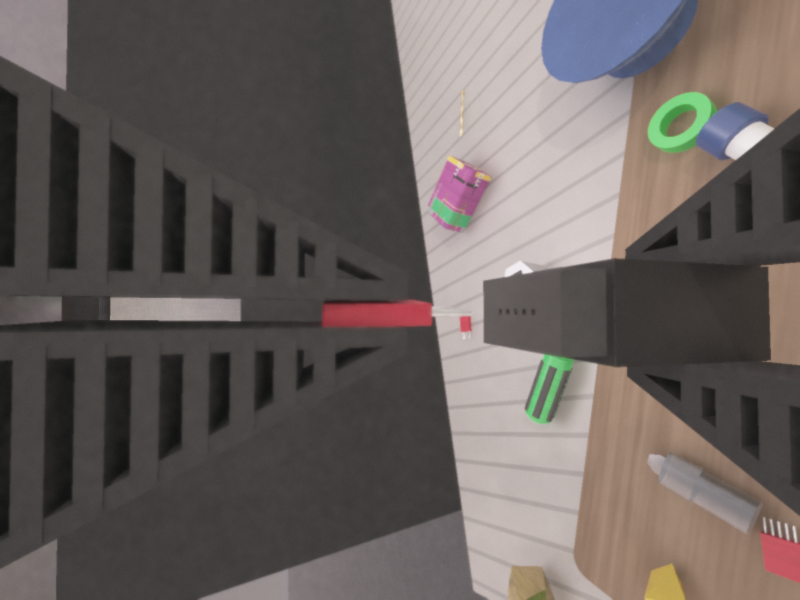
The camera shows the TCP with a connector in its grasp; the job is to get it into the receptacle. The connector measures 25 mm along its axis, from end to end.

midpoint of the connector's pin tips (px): (459, 310)
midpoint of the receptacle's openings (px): (514, 311)
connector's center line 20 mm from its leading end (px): (350, 312)
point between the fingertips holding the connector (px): (398, 312)
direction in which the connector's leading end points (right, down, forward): [0.98, -0.01, 0.21]
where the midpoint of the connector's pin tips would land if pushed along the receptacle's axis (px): (504, 310)
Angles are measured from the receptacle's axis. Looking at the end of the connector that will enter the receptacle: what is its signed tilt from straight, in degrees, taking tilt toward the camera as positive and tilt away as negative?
2°
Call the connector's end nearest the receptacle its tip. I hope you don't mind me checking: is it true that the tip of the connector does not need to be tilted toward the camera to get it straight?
Yes
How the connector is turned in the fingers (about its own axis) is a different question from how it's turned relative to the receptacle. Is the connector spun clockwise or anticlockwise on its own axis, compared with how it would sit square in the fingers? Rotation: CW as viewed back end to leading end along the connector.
clockwise
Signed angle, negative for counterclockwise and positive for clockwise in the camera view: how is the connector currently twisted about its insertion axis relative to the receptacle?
4°
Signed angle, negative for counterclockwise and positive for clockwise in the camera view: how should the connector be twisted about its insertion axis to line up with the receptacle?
-4°
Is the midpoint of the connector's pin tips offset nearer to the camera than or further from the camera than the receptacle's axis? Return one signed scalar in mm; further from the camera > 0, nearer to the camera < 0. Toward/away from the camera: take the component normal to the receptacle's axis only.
+4
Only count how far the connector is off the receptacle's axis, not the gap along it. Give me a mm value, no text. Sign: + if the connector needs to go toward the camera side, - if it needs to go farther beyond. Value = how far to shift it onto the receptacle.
4
